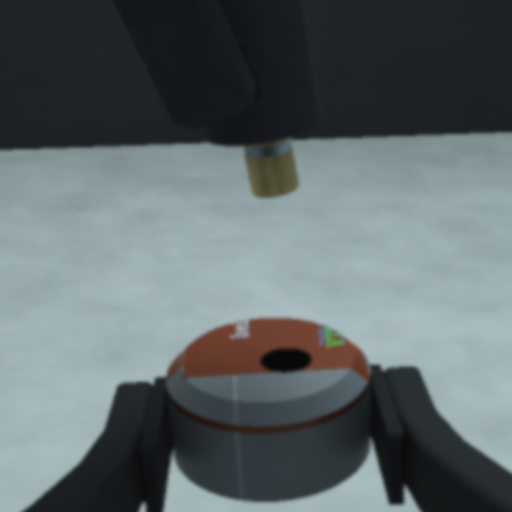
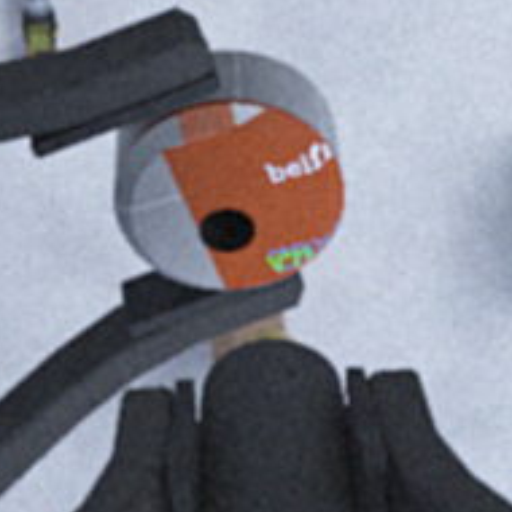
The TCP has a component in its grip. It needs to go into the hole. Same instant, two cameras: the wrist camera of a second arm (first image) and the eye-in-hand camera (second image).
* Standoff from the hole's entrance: 26.3 mm
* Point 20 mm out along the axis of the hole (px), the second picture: [231, 327]
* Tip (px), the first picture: [275, 189]

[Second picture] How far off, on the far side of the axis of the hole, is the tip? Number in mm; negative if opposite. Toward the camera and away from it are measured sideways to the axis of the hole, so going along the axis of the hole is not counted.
-1.6

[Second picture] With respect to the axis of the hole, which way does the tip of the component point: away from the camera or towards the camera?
Away

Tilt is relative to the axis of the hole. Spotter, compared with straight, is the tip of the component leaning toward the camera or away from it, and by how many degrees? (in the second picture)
Away from the camera, 8°
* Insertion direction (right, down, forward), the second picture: [-0.05, -0.66, 0.75]
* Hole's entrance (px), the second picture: [227, 230]
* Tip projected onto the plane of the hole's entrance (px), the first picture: [283, 345]
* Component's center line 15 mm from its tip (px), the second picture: [273, 425]
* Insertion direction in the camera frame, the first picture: [0.04, 0.90, 0.44]
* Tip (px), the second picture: [269, 350]
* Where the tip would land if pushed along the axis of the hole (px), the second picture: [259, 219]

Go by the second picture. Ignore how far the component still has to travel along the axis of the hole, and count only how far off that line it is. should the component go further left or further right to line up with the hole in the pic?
further left

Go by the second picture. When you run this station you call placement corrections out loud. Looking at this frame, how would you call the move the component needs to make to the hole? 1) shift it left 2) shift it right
1
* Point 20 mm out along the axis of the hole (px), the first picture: [280, 241]
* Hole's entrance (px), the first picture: [286, 360]
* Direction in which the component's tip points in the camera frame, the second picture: [-0.04, -0.55, 0.83]
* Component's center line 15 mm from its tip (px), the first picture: [257, 91]

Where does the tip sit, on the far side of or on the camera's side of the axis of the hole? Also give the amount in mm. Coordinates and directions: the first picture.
Far side, 4.9 mm

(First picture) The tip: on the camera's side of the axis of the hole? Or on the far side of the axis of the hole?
Far side
